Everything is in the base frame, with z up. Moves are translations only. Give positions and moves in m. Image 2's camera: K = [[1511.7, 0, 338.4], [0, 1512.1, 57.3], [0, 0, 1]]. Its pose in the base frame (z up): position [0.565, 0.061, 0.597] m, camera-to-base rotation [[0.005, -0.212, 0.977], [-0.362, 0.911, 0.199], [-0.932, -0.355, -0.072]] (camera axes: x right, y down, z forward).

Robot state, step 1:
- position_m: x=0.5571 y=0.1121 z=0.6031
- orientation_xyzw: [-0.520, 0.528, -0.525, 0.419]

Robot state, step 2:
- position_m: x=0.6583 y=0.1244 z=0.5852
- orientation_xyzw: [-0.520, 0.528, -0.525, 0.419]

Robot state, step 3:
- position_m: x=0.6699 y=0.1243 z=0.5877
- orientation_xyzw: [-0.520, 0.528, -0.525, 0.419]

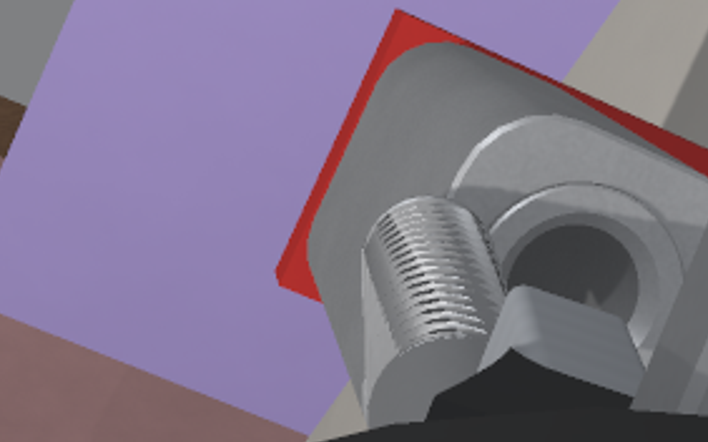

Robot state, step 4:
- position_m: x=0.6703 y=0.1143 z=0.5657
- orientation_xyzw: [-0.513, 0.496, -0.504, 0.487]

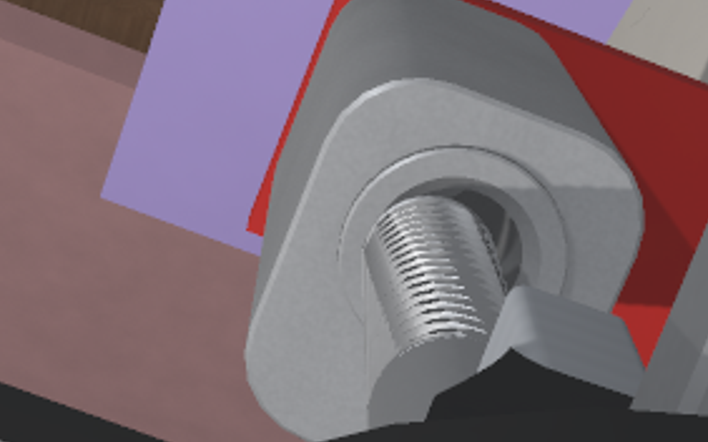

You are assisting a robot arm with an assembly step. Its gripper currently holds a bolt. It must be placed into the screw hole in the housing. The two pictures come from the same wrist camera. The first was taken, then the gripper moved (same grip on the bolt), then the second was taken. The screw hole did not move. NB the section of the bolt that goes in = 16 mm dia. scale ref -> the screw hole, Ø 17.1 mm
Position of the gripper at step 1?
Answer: x=0.5571 y=0.1121 z=0.6031
